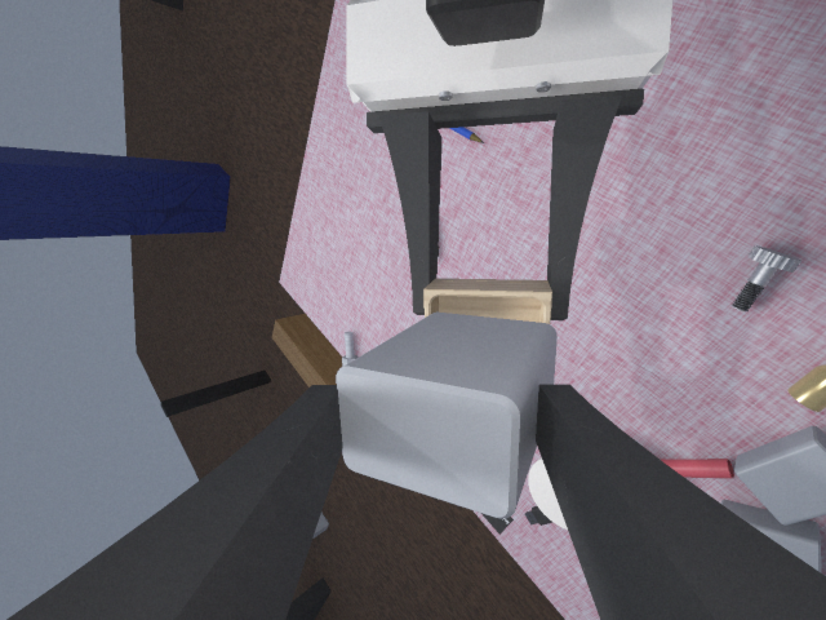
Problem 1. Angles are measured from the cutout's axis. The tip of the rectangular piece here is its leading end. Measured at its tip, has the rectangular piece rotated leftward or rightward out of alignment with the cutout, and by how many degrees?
Rightward, 12°

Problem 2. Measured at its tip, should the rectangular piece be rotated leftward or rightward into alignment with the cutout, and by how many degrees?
Leftward, 12°

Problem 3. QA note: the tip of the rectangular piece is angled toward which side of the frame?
Right

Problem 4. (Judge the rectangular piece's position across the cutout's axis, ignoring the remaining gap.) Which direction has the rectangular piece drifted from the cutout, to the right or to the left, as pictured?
It has drifted to the right.

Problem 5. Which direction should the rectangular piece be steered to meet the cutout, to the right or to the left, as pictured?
It should be steered to the left.

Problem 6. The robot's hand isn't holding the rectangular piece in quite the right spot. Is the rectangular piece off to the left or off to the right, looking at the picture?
It's off to the right.

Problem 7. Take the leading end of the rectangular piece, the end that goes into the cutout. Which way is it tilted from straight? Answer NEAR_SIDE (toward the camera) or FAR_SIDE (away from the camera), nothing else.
NEAR_SIDE

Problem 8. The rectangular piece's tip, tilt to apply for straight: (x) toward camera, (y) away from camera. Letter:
y

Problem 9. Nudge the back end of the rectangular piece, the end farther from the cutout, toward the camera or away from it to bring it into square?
Toward the camera
